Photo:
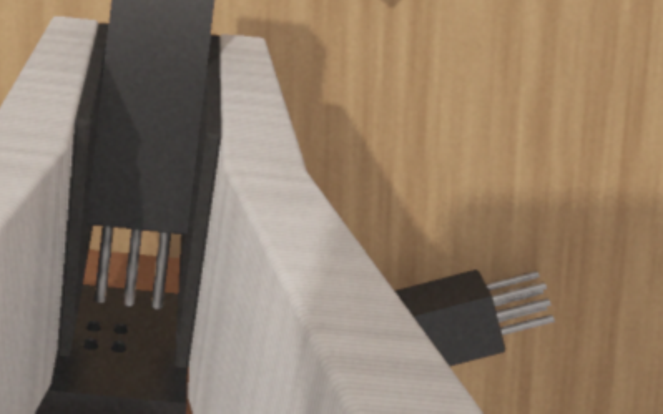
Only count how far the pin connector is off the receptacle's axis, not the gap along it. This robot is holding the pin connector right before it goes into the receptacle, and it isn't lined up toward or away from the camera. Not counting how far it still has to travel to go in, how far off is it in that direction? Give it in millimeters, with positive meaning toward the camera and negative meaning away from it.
+2.2 mm
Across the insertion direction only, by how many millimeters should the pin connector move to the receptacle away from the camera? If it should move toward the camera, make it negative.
+2.2 mm
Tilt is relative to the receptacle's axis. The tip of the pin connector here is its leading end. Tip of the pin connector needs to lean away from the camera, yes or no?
Yes
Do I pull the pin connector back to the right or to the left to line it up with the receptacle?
left
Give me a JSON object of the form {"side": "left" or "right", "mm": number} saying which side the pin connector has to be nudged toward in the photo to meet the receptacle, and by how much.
{"side": "left", "mm": 2.9}
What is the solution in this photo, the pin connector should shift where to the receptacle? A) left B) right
A
